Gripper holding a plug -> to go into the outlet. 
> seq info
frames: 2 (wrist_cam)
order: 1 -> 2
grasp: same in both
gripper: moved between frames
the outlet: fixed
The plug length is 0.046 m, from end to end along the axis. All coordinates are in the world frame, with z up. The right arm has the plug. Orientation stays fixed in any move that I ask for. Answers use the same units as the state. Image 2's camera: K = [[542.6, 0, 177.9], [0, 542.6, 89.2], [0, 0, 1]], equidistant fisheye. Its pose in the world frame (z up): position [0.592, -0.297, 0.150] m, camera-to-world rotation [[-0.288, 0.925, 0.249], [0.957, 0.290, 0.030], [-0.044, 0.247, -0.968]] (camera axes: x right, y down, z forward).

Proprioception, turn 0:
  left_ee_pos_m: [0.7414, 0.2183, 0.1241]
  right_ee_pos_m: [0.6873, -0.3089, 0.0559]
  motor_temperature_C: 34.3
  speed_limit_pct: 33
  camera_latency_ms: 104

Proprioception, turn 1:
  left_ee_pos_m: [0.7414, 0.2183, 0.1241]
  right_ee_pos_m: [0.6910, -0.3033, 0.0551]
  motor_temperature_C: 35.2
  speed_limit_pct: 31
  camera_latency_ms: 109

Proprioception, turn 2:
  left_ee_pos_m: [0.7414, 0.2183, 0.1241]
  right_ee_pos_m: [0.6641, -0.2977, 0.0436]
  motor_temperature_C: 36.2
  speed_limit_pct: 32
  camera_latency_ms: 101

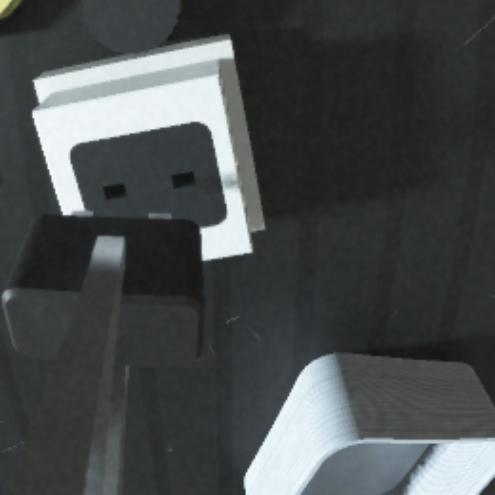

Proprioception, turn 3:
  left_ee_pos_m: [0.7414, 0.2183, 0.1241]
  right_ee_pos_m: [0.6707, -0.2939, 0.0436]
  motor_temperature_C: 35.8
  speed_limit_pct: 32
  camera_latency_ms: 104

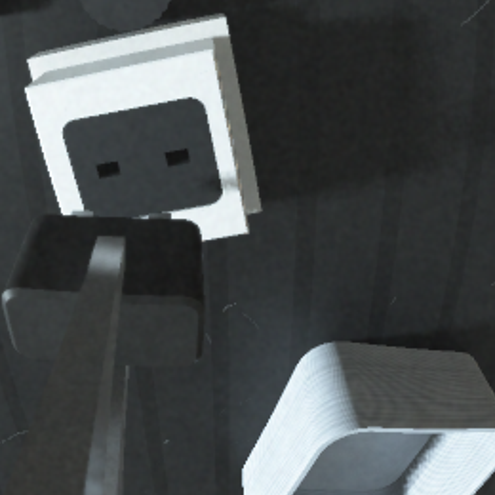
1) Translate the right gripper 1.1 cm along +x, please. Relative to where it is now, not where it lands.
[0.0110, 0.0000, 0.0000]
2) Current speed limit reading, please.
32%
